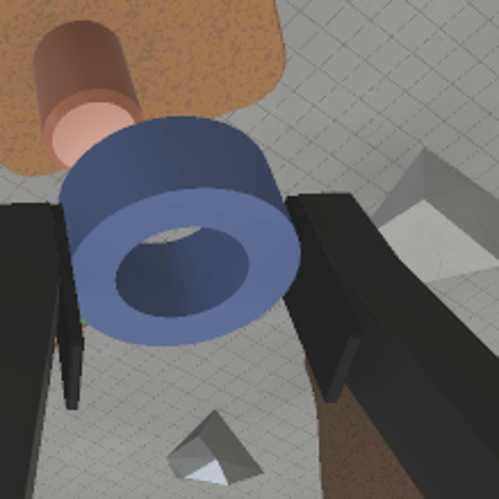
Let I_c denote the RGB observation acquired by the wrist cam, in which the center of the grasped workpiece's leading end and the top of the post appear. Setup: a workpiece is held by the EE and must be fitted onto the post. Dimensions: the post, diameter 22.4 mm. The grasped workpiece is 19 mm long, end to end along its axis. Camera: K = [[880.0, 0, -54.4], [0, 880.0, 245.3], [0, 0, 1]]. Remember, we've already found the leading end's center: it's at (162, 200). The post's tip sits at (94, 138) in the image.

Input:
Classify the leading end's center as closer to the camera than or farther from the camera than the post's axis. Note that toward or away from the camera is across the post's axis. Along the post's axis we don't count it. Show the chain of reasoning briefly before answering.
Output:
Leading end at (162, 200), post at (94, 138)
Gap along the axis ≈ 28.8 mm
Pushed straight on, it lands at (137, 116)
Its miss has a component of 9.2 px closer to the camera
Scale that way ≈ 3.78 px/mm
Offset = 9.2 / 3.78 = 2.4 mm
=> Closer

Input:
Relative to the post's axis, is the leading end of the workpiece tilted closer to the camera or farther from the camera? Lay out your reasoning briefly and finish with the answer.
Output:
If it were straight, the workpiece would be seen about 41° from end-on
It's seen about 44° from end-on
Its back end leans 44 - 41 = 3° farther from the camera, so its leading end points closer to the camera
=> Closer

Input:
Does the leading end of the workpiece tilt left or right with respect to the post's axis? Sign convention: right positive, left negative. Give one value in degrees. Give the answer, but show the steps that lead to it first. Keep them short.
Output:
Leading end at (162, 200)
10 mm back along its center line: (171, 236)
If it were straight, that would be at (172, 234)
The difference has a component of 1.2 px left
At about 5.67 px/mm, that's 1.2 / 5.67 = 0.2 mm
Its back end leans asin(0.2 / 10) = 1° that way, so its leading end points right
=> +1
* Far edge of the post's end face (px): (103, 170)
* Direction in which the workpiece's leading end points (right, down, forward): [0.00, -0.70, 0.71]
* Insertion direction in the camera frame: [0.00, -0.66, 0.75]
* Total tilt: 3°
